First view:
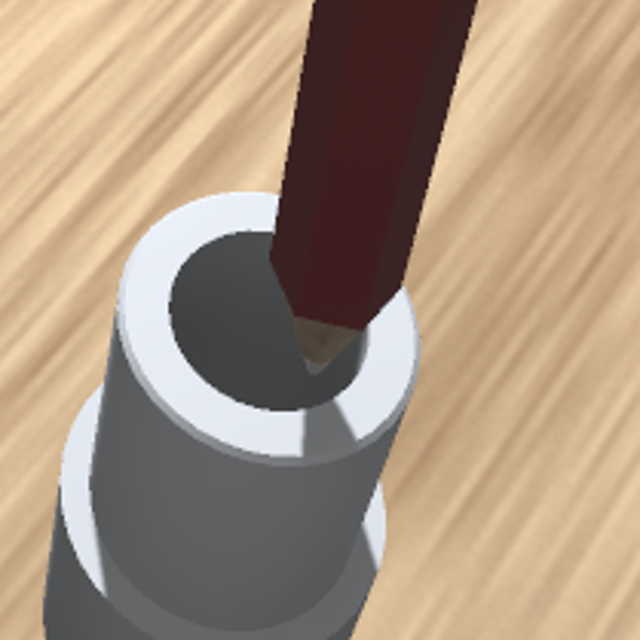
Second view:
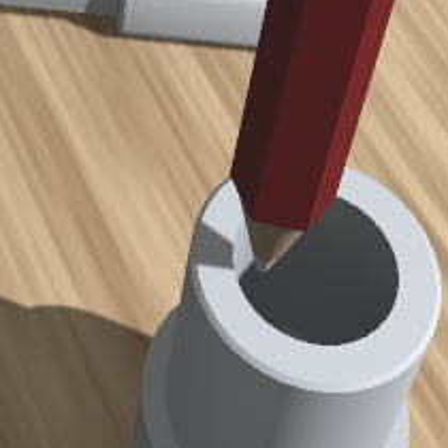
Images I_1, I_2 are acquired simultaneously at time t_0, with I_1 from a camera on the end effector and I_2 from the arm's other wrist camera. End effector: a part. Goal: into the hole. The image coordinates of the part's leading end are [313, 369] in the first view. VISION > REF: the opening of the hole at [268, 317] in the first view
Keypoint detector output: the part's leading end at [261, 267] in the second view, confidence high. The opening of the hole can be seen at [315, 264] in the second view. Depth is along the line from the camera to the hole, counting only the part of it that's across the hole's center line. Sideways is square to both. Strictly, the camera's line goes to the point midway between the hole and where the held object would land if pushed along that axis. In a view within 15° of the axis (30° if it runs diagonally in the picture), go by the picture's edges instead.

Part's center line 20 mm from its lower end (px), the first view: [355, 179]
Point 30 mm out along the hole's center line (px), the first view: [350, 9]
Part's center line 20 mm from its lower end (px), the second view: [302, 106]
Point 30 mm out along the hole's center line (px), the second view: [388, 22]
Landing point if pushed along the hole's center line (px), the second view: [261, 268]
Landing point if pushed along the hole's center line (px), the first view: [313, 370]
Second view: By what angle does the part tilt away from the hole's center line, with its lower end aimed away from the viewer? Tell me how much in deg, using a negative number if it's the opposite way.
-2.6
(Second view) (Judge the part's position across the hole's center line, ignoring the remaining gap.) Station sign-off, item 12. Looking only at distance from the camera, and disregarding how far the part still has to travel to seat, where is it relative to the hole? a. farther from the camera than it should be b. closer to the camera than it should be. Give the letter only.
b
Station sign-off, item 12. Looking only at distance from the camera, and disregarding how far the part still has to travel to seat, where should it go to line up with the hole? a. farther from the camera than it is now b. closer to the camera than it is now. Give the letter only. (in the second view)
a
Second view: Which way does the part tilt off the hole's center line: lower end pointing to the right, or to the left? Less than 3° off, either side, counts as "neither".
neither
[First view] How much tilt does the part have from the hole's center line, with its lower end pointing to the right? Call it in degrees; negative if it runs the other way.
2.3
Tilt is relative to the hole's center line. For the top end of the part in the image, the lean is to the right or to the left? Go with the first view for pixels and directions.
left
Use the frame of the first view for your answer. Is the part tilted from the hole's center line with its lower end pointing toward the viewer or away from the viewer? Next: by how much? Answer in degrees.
1.1° away
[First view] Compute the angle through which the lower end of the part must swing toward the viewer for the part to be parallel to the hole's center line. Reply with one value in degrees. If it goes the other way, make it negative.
1.1
